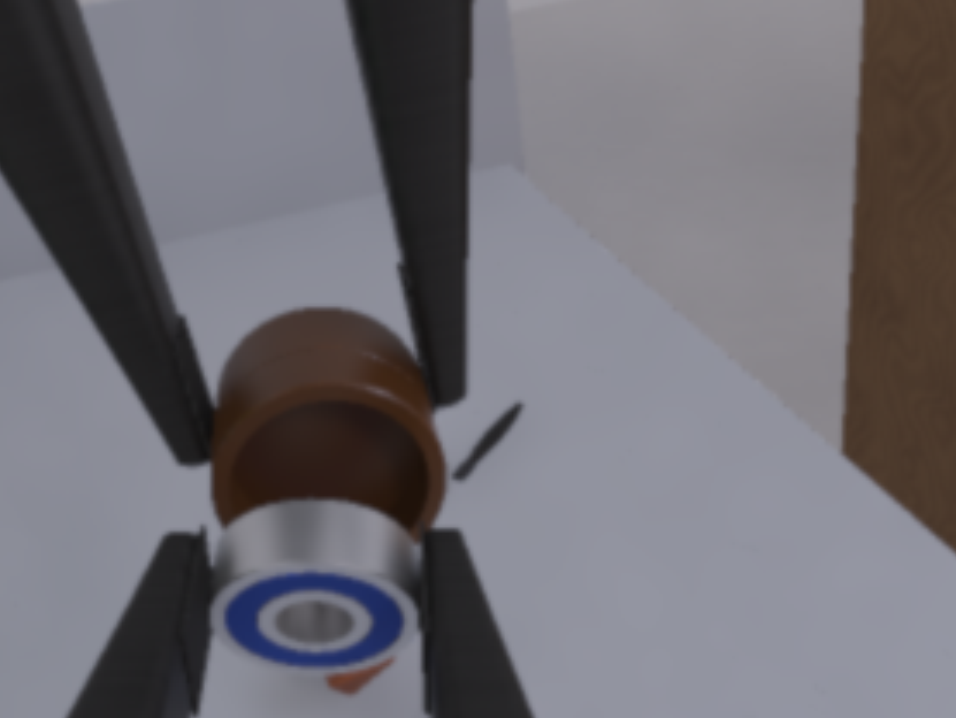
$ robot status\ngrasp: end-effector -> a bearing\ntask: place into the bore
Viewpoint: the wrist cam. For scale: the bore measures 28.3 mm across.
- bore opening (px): x=330, y=488
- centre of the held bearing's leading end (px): x=316, y=562
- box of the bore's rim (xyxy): [229, 400, 428, 569]
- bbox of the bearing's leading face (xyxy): [214, 500, 417, 616]
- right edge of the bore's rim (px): x=429, y=479
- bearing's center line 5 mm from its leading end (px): x=315, y=593
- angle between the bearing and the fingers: 13°
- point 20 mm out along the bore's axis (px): x=339, y=575
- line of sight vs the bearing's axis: 55°
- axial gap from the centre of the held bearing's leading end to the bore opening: 9 mm
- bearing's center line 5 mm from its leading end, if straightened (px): x=318, y=584
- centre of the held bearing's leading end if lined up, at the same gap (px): x=333, y=523
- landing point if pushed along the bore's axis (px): x=313, y=525
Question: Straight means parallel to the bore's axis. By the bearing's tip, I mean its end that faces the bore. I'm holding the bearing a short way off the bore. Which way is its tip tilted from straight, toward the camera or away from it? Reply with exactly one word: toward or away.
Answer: toward
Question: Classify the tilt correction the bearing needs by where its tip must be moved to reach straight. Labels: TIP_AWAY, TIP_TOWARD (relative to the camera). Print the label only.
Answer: TIP_AWAY
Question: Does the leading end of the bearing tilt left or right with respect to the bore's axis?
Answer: right
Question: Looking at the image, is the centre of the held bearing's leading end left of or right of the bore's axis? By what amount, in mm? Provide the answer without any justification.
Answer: 3 mm left
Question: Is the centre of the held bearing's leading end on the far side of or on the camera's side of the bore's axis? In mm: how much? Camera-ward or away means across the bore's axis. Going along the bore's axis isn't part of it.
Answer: 6 mm to the far side
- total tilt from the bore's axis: 19°
